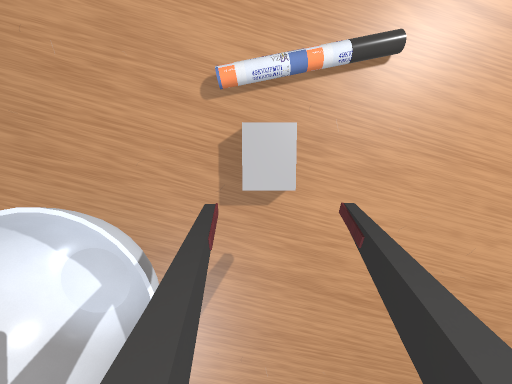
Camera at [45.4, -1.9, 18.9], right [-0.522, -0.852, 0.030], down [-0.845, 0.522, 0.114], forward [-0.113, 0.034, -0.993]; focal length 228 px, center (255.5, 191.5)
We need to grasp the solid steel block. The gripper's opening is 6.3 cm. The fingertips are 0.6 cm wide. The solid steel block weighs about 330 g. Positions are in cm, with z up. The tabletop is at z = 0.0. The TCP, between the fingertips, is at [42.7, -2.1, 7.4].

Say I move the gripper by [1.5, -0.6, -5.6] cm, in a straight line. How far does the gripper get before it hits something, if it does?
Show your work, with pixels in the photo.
Path of the gripper's tip: [279, 207] to [266, 173]
Height above the table: 7.4 cm to 1.8 cm
Nothing is in the way.
Answer: All the way

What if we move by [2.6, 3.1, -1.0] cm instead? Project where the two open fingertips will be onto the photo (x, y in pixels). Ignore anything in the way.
[146, 194] and [261, 194]

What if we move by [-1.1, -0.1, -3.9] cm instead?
[235, 209] and [326, 209]

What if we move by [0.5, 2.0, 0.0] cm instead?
[179, 221] and [301, 219]

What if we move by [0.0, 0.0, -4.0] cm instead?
[226, 196] and [316, 196]

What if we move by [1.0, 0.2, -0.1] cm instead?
[205, 193] and [327, 192]

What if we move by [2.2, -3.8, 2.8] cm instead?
[263, 120] and [427, 121]

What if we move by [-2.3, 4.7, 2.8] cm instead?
[142, 327] and [295, 323]

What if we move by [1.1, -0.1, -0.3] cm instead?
[209, 188] and [329, 188]
